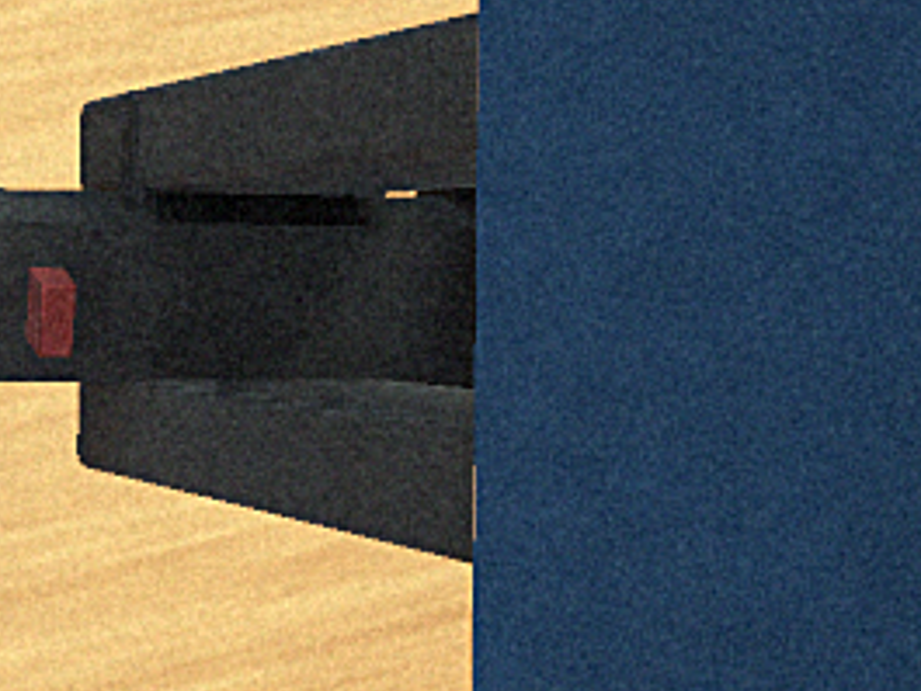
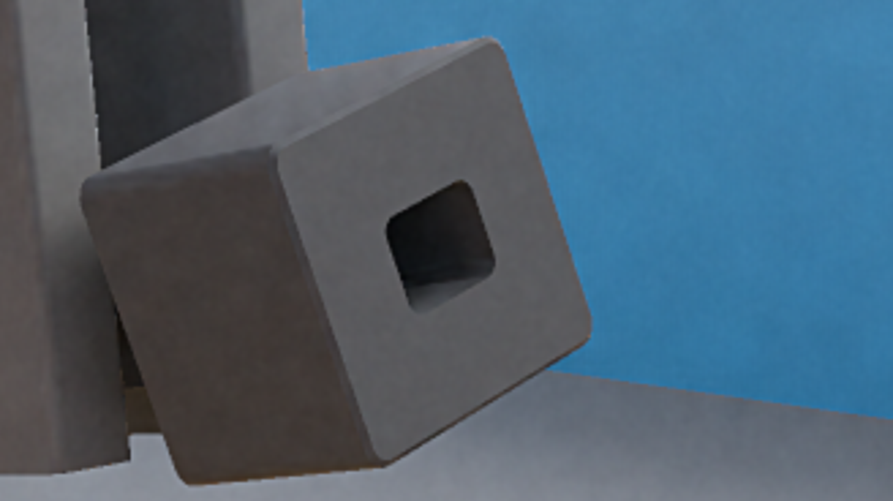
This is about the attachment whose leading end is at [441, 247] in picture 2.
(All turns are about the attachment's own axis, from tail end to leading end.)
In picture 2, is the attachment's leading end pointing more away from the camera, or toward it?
toward
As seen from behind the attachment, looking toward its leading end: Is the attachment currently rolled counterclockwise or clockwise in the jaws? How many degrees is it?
clockwise, 14.9°
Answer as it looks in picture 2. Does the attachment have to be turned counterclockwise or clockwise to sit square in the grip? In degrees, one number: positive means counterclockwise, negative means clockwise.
-14.9
